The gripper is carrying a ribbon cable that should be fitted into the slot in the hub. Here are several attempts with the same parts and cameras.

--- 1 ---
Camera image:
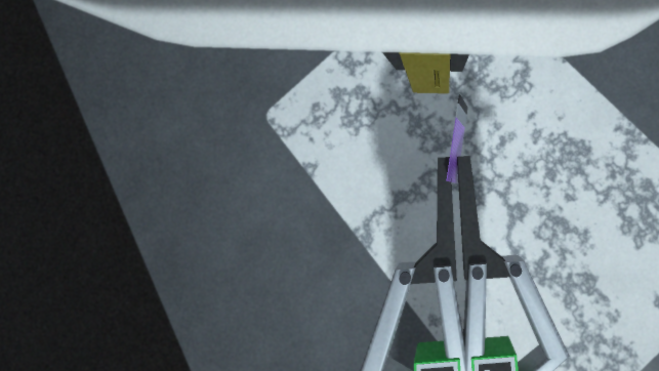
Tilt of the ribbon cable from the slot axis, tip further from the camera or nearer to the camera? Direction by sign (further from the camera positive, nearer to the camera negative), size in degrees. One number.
0
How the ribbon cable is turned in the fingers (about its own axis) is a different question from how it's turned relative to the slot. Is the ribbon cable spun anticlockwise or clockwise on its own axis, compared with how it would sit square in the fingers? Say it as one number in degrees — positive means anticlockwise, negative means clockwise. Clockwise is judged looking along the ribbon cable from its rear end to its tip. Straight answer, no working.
12
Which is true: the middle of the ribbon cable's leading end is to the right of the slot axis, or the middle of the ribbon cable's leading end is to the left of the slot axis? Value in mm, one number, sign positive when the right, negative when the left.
11.7
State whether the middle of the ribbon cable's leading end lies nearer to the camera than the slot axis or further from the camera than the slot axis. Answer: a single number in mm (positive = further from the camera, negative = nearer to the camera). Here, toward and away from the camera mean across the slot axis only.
16.8
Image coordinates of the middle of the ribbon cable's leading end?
x=463, y=101
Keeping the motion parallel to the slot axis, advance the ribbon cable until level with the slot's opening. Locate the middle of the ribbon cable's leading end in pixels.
x=463, y=91

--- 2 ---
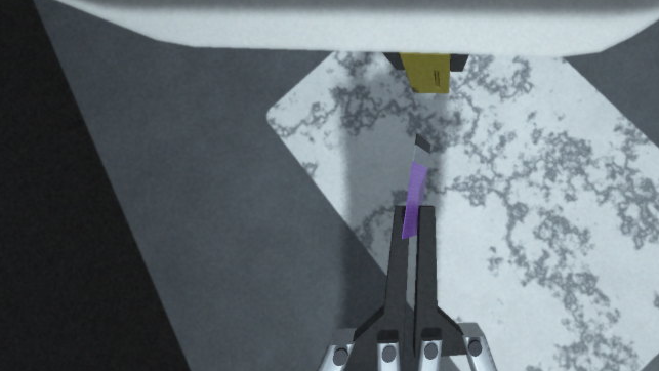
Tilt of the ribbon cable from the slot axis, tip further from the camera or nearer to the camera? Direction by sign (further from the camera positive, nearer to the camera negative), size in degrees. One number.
2
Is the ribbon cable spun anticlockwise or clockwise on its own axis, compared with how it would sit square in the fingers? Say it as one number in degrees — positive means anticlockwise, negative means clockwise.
20
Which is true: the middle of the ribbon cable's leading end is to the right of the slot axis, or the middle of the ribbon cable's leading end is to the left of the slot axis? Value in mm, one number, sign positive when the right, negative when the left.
-4.2
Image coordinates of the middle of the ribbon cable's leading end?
x=424, y=139
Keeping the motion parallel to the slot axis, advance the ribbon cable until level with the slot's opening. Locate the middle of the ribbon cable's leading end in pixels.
x=426, y=79

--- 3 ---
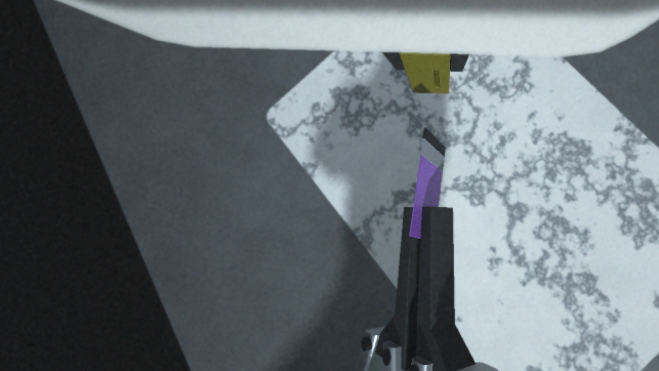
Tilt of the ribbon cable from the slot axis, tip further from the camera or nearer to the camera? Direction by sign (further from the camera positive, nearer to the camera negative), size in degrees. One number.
12
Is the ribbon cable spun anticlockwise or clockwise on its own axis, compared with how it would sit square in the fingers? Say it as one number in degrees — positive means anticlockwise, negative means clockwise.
-32
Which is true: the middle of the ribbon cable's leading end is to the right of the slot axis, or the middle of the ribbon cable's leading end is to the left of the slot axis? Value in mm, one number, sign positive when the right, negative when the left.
0.3
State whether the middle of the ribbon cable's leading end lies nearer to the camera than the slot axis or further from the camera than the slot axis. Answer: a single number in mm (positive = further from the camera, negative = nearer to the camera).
-5.0
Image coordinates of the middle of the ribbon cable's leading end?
x=435, y=138
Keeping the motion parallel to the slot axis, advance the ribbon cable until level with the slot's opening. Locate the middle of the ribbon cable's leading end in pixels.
x=437, y=75
